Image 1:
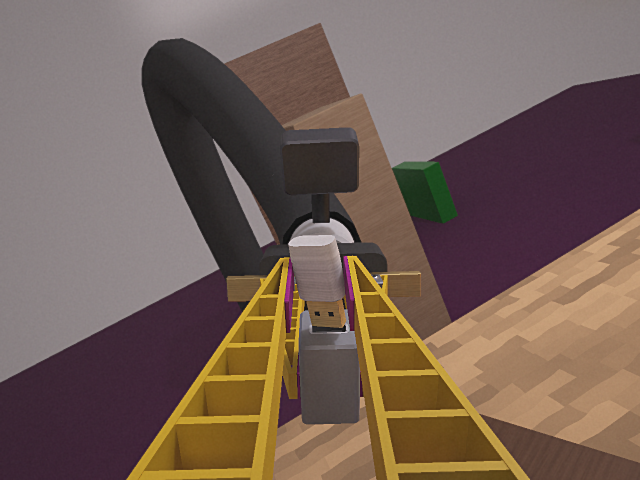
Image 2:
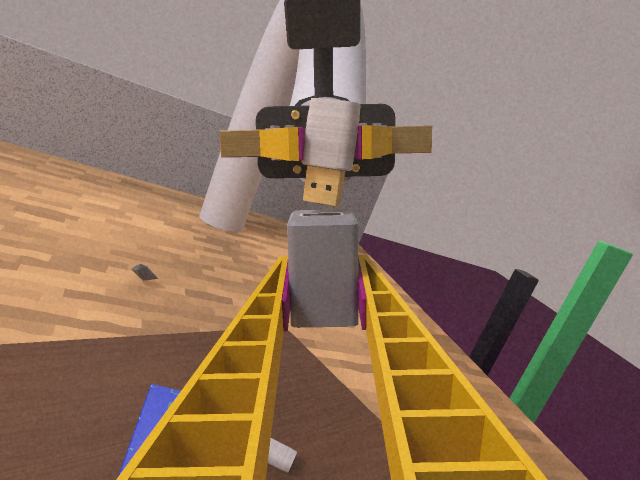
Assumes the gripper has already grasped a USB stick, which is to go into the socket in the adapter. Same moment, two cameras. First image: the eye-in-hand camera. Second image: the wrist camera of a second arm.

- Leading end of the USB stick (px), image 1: [329, 323]
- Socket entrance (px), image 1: [329, 328]
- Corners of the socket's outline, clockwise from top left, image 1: [312, 325], [345, 324], [346, 331], [312, 332]
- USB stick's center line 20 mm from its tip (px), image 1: [318, 275]
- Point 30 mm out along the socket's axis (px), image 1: [327, 253]
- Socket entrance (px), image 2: [321, 214]
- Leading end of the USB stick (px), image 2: [321, 203]
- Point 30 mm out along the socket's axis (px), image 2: [319, 120]
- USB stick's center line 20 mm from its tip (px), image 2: [329, 142]
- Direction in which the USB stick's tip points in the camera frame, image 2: [-0.14, 0.97, 0.18]
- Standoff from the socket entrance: 3 mm
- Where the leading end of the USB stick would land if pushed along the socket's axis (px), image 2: [321, 213]
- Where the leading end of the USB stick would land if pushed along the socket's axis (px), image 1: [329, 331]
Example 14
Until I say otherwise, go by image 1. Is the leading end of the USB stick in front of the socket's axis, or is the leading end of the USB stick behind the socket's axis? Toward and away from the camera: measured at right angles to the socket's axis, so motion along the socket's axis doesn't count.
In front
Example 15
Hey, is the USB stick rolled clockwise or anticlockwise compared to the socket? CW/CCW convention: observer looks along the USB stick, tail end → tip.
Clockwise
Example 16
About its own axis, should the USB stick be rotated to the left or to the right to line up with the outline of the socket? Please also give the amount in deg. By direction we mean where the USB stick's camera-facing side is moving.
Right, 22.2°
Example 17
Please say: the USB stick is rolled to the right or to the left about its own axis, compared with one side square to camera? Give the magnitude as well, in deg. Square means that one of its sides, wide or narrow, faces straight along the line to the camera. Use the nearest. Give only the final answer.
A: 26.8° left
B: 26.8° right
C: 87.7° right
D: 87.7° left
A
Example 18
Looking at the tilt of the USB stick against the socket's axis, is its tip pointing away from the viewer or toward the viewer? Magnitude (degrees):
Away, 1.7°
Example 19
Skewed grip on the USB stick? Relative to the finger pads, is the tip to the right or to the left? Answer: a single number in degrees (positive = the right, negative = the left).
9.3
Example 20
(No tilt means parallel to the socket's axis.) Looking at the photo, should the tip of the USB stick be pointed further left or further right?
It should be pointed further left.
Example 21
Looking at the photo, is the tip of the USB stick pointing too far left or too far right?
It's pointing too far right.
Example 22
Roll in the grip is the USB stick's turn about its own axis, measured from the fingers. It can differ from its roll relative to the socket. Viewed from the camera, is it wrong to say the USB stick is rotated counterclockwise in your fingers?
Yes
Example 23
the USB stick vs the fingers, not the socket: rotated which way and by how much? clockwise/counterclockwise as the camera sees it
clockwise, 22.1°
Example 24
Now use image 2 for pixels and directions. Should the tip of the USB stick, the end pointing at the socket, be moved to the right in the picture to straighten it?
Yes
